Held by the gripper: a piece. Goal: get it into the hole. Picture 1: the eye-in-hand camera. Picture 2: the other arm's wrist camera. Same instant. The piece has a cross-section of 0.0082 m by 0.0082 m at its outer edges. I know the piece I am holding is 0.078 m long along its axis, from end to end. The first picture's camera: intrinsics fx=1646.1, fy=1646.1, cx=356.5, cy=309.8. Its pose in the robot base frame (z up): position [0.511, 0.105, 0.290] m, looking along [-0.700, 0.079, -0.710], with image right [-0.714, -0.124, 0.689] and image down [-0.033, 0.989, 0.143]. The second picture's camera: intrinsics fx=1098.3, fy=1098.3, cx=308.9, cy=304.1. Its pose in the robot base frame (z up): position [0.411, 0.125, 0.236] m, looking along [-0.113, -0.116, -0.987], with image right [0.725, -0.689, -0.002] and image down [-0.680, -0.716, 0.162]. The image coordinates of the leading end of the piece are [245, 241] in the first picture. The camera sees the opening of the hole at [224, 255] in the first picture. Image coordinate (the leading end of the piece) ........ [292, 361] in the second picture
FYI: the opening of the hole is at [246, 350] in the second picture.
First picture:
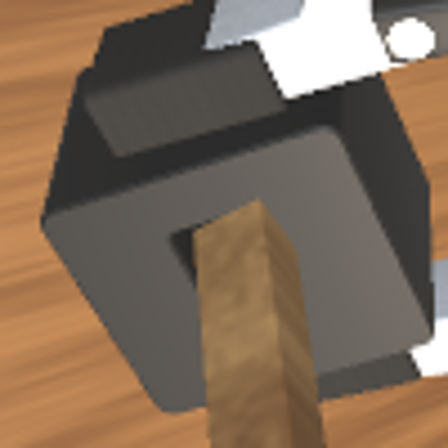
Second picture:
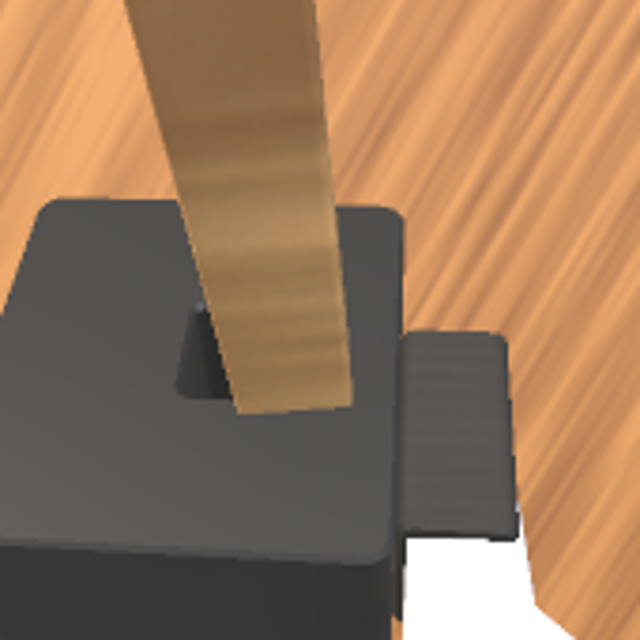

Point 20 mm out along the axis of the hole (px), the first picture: [210, 381]
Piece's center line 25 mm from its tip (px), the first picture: [264, 404]
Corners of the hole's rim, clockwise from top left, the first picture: [168, 236], [246, 212], [279, 274], [203, 296]
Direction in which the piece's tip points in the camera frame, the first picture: [-0.12, -0.64, 0.76]
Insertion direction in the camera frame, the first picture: [0.01, -0.66, 0.75]
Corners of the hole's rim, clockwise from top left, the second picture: [196, 304], [309, 308], [299, 399], [178, 394]
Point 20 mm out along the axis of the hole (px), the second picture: [222, 153]
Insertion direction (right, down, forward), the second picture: [0.04, 0.67, 0.74]
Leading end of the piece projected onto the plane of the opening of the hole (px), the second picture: [295, 399]
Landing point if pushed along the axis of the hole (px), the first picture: [247, 214]
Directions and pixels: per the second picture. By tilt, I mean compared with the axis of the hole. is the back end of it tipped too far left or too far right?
left
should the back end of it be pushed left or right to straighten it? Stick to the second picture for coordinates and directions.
right
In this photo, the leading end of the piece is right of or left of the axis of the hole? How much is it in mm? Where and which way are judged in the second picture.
Right, 3 mm
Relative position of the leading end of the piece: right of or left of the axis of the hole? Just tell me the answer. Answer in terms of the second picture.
Right
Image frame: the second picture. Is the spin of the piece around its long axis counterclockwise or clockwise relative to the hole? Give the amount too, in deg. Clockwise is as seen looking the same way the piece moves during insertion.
Counterclockwise, 6 degrees
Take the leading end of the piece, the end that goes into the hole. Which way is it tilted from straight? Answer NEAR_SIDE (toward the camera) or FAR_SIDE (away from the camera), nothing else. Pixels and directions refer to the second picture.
FAR_SIDE
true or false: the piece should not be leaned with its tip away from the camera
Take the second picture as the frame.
true
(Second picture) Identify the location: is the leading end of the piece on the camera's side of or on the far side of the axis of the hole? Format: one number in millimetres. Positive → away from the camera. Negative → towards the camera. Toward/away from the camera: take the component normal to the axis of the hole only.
-5
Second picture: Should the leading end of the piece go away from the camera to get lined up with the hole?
Yes
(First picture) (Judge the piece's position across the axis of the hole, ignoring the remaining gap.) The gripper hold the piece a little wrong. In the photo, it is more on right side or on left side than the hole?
Right side
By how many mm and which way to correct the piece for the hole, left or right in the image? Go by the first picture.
2 mm left
